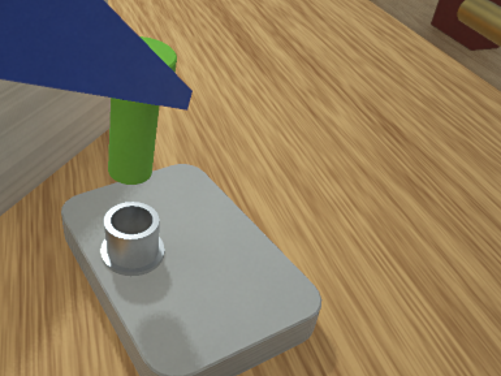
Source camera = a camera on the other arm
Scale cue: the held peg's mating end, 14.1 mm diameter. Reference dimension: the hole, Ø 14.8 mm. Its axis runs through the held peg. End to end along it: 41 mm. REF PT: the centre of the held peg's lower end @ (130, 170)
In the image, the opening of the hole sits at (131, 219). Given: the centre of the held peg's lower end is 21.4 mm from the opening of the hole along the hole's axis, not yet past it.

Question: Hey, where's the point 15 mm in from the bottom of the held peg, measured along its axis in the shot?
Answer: (133, 131)

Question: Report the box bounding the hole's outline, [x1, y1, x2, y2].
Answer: [110, 205, 152, 234]

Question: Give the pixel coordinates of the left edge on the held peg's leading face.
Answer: (108, 169)

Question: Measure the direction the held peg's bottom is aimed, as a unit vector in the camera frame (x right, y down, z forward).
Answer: [-0.09, 0.74, 0.66]

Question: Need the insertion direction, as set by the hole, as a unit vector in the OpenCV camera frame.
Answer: [0.00, 0.77, 0.63]

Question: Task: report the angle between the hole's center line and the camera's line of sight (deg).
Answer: 48

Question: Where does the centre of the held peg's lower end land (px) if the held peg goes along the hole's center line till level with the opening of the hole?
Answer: (131, 219)

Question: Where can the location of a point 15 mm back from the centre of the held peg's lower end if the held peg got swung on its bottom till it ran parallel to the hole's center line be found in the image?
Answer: (128, 130)

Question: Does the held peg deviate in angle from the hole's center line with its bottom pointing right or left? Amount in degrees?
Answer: 5° left

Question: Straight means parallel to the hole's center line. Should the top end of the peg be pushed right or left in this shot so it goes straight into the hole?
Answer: Left.

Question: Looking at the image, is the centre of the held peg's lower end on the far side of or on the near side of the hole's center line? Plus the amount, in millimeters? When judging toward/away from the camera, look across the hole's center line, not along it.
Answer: 0.0 mm

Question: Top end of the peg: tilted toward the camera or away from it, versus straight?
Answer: Toward

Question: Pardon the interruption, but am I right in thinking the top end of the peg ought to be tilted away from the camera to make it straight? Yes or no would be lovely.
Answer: Yes
